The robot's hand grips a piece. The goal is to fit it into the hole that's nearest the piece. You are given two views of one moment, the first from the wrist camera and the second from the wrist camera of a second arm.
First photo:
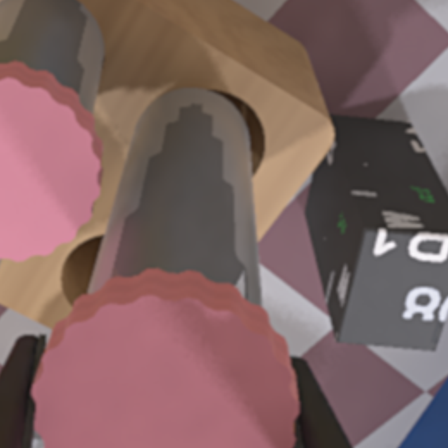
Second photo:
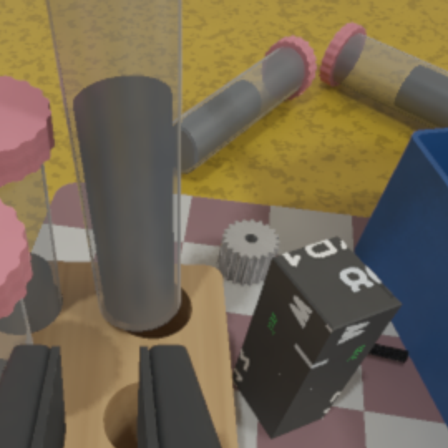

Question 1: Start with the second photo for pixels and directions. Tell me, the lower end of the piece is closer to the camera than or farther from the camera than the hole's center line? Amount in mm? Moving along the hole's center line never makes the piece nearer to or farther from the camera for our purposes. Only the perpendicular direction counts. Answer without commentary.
closer, 1.0 mm
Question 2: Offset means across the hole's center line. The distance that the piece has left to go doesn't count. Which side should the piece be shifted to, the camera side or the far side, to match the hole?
The far side, 1.0 mm.
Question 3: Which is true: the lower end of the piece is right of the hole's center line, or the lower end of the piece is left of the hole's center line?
left
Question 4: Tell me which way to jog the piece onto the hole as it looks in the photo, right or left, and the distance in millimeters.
Right, 4.1 millimeters
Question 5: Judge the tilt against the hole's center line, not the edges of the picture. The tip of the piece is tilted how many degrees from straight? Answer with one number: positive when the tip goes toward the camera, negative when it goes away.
+4°
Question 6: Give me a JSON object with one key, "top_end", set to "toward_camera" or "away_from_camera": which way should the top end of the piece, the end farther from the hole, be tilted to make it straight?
{"top_end": "toward_camera"}
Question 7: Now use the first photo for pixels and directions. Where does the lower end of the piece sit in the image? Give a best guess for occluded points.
(190, 145)
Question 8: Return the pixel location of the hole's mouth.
(206, 146)
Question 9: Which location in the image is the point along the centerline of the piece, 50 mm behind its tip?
(183, 220)
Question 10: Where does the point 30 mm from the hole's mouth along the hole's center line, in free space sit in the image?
(210, 201)
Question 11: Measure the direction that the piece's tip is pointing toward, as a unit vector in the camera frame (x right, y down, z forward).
[0.08, -0.46, 0.88]
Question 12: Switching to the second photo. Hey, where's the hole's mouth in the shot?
(151, 306)
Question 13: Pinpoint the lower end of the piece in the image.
(139, 302)
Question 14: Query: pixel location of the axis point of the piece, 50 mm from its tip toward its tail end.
(127, 164)
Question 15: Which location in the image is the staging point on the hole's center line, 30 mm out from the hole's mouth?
(156, 239)
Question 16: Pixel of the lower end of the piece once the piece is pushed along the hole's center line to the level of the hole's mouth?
(139, 308)
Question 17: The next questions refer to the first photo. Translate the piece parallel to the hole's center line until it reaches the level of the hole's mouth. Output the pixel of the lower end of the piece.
(190, 140)
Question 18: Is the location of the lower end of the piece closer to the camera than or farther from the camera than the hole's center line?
closer
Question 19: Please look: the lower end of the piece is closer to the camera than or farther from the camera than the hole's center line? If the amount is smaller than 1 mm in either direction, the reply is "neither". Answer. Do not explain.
closer
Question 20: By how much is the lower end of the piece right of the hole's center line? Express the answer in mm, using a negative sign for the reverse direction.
-3.9
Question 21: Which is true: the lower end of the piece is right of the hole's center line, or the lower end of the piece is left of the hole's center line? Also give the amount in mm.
left, 3.9 mm
